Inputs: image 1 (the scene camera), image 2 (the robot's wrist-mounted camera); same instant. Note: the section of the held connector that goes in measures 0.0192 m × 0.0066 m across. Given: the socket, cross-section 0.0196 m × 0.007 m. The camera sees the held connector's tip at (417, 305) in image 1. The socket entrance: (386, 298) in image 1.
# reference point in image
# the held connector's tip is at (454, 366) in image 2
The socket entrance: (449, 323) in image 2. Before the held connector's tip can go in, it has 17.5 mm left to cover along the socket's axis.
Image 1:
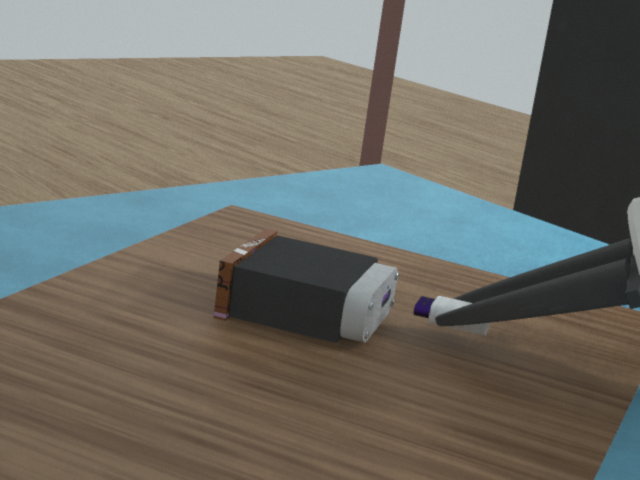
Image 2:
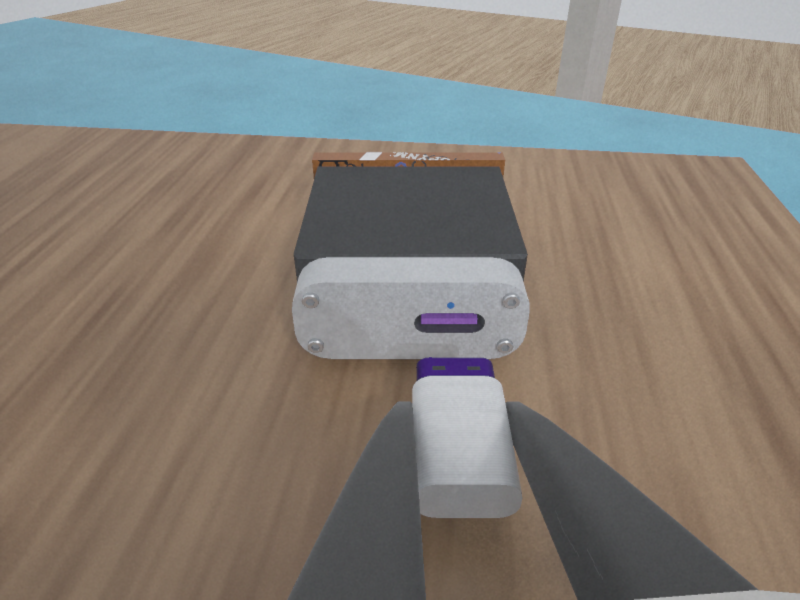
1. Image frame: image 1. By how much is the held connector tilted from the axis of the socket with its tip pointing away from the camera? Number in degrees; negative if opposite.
0
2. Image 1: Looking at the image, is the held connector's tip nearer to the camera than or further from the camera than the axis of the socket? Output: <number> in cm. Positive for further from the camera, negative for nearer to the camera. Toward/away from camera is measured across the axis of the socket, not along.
0.00
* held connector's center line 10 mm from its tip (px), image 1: (435, 309)
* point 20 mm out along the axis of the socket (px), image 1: (422, 306)
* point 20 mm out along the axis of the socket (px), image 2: (454, 373)
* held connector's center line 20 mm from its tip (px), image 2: (460, 427)
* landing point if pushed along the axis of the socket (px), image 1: (386, 298)
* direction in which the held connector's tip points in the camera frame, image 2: [0.01, -0.59, 0.80]
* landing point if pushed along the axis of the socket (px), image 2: (449, 322)
